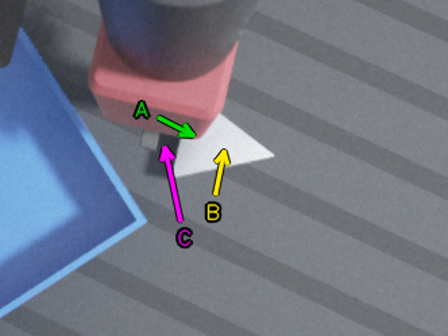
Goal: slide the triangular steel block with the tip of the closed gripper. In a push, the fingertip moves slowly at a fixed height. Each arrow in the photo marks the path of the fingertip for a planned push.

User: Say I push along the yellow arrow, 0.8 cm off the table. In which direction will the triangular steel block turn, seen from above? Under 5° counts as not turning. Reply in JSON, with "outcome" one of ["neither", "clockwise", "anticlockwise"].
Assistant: {"outcome": "anticlockwise"}
